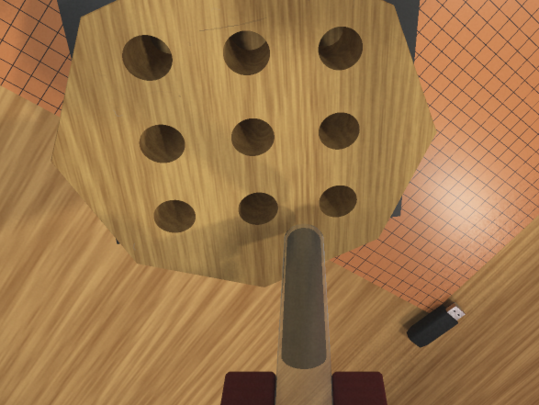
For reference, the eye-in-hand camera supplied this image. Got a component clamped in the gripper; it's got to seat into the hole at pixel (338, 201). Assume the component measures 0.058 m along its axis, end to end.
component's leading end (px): (303, 236)
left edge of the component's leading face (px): (286, 238)
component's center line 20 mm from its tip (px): (303, 301)
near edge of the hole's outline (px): (334, 185)
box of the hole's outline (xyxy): [319, 185, 356, 217]
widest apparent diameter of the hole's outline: 39 px
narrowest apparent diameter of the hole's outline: 31 px
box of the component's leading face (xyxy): [286, 223, 321, 248]
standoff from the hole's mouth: 0.96 cm
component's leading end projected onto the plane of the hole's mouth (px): (300, 214)

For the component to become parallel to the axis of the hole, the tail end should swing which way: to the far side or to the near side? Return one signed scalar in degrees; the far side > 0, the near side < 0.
-4

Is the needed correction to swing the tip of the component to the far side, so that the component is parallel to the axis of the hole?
yes

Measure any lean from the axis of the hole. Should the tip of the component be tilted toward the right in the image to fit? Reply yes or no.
no

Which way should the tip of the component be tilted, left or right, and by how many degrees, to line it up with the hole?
Left, 7 degrees

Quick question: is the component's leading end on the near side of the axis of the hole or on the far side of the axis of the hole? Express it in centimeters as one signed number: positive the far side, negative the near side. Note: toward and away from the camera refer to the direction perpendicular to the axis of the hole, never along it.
0.17

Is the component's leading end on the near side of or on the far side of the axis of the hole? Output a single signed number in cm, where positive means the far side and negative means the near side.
0.17

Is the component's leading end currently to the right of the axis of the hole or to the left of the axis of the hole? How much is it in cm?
1.31 cm left

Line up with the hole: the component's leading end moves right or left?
right
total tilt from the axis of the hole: 8 degrees
